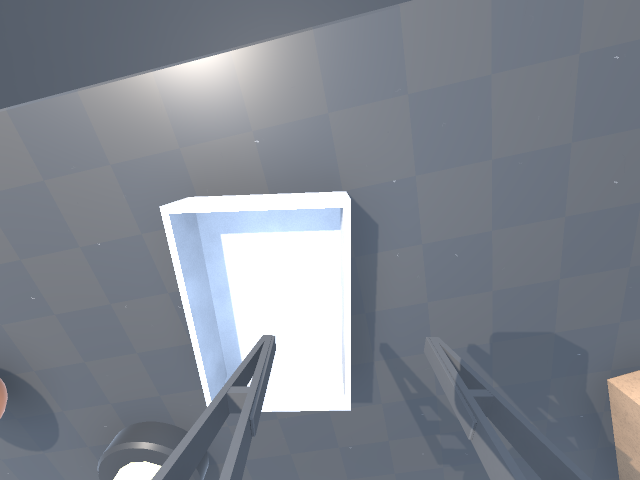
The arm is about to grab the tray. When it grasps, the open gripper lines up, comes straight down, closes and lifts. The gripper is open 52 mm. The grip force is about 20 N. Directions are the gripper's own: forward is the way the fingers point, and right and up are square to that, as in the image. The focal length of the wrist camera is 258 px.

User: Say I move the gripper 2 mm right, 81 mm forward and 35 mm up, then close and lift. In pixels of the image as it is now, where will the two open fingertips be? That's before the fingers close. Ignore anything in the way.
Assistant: (300, 201) and (386, 202)

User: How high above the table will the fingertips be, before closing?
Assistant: 10 mm

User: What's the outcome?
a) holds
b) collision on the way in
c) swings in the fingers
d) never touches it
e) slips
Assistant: b
